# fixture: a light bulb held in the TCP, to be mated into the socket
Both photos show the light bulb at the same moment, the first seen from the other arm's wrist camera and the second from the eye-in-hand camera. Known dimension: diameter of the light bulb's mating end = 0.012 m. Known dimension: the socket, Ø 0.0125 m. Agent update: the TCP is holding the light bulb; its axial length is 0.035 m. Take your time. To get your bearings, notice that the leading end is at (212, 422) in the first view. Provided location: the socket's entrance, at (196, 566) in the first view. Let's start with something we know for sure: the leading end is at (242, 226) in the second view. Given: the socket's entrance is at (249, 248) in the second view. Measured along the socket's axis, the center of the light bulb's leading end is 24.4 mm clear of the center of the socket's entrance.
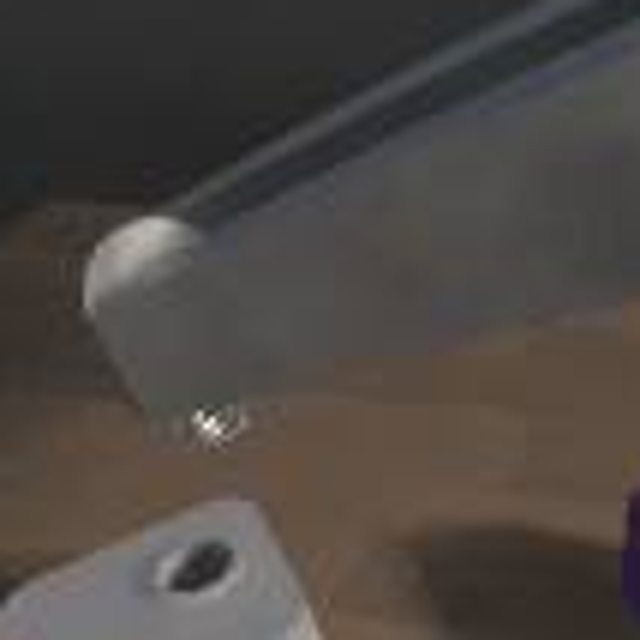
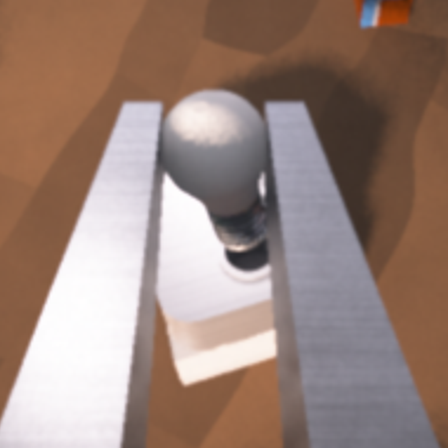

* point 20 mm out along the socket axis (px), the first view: (155, 467)
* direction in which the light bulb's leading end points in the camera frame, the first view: [0.22, 0.62, 0.75]
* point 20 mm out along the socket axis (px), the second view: (240, 197)
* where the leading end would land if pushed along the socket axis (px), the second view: (254, 288)
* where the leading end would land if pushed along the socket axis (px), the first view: (258, 546)

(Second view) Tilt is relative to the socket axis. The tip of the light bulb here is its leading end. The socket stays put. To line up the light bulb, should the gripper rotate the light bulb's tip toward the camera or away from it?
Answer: Rotate the tip 3° away from the camera.

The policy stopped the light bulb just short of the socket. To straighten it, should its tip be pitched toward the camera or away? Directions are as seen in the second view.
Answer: Its tip should be pitched away from the camera.

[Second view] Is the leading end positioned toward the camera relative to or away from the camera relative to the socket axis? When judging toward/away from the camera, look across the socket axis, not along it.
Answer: toward

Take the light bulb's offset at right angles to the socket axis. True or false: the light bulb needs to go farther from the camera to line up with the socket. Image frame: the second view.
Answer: True

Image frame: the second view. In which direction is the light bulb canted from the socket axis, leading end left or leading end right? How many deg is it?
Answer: 6° right

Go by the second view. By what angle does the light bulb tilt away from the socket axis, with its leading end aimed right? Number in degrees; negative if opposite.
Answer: 6

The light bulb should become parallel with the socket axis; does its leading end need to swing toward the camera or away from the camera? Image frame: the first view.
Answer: toward

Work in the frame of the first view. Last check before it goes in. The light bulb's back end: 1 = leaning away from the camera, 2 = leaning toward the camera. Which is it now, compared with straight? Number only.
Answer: 2
